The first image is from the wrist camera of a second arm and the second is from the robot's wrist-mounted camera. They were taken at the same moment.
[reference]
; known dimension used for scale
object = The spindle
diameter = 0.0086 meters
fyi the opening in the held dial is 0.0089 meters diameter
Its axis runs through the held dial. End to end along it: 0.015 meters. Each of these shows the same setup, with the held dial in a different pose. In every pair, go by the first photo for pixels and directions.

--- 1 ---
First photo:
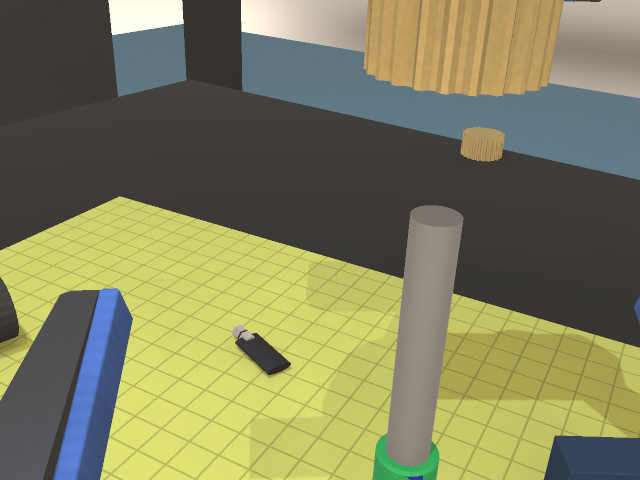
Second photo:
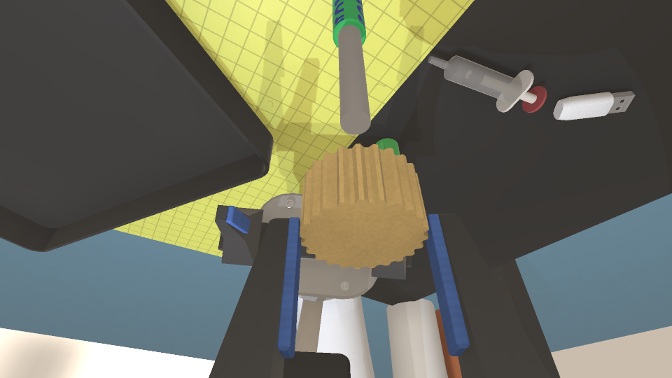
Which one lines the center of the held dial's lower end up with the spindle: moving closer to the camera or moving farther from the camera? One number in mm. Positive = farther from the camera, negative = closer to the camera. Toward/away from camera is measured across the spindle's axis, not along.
0.0

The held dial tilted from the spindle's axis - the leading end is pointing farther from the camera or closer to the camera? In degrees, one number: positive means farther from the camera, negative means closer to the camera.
0.0

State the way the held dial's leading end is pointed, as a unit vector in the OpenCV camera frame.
[-0.04, 0.89, 0.45]

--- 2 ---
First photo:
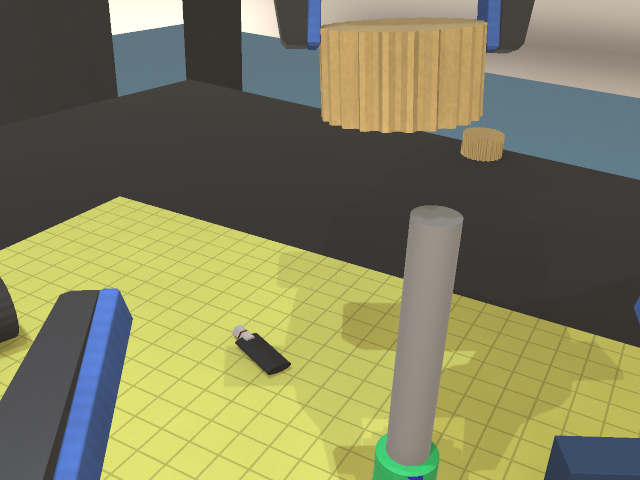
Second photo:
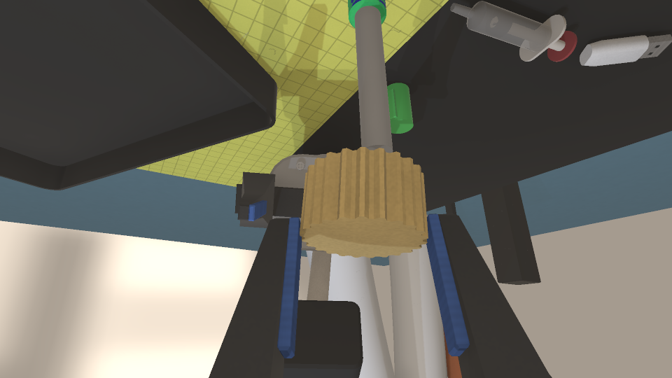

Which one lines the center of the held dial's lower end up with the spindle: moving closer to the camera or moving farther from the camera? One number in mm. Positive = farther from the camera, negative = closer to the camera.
-10.4

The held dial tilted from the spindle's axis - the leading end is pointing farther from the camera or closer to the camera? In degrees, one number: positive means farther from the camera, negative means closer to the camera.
-3.8

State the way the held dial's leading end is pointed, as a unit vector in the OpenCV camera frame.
[0.04, 0.93, 0.38]

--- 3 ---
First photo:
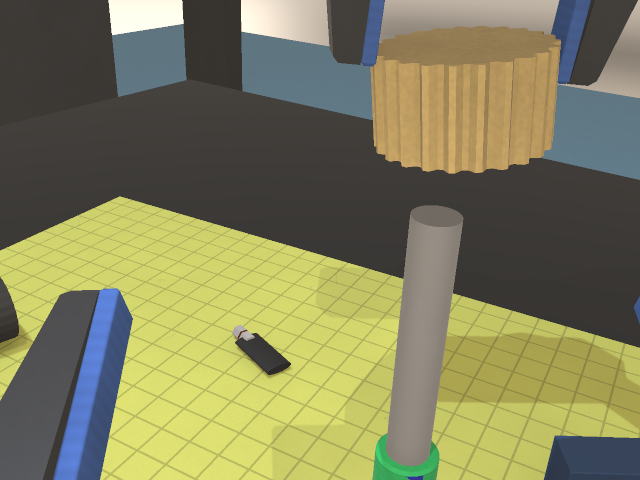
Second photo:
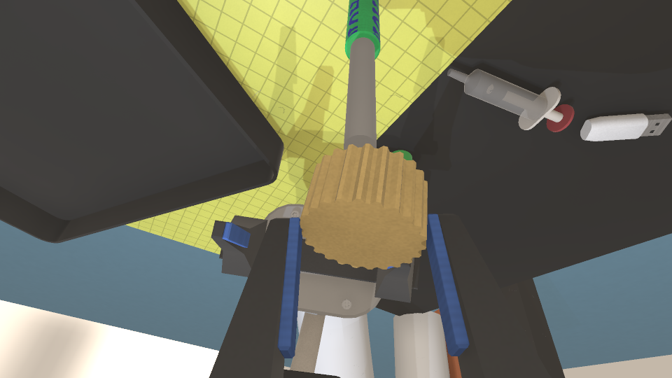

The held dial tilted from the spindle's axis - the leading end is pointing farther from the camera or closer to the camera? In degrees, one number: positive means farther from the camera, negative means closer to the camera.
1.9

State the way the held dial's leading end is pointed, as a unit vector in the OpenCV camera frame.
[0.08, 0.89, 0.46]

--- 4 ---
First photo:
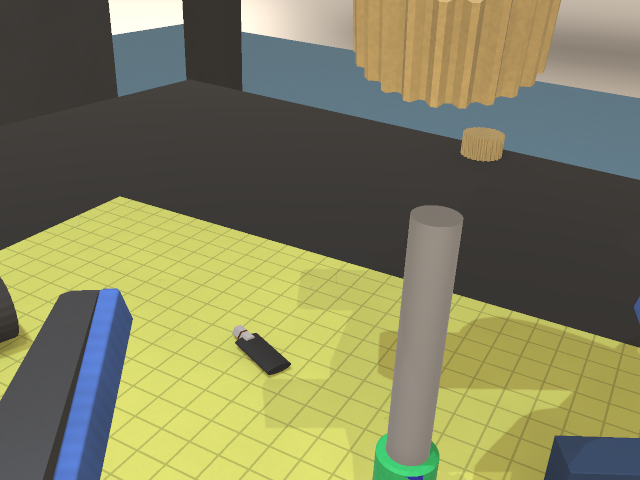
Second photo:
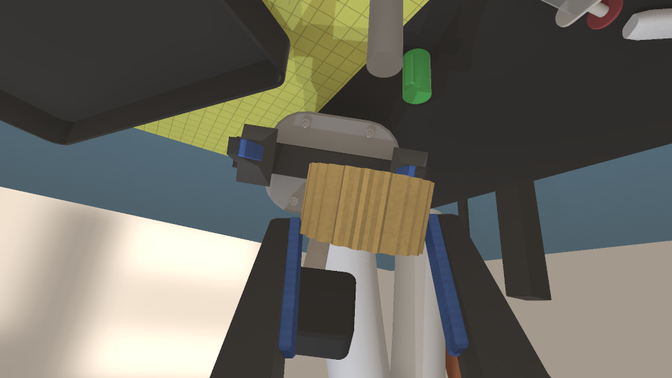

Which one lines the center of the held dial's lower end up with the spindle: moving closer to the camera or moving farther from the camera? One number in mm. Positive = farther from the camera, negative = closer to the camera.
3.4

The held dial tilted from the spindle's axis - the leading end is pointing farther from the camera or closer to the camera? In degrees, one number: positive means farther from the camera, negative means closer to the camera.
22.7

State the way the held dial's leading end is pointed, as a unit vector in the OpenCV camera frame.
[0.05, 0.66, 0.75]
